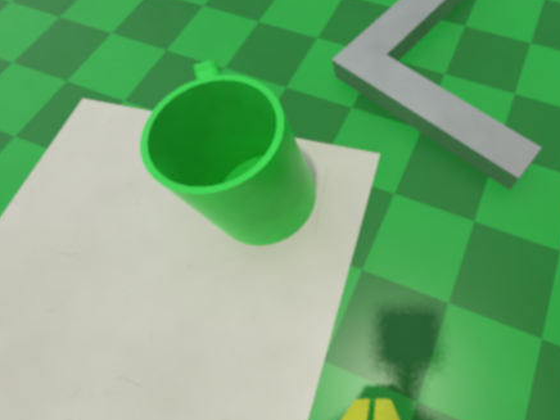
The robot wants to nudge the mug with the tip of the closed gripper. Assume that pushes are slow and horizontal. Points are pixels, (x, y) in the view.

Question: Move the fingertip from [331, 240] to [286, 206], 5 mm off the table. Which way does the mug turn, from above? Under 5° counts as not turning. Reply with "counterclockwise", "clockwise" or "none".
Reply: none

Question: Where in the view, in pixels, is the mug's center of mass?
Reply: [245, 165]

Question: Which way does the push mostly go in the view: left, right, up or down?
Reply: left
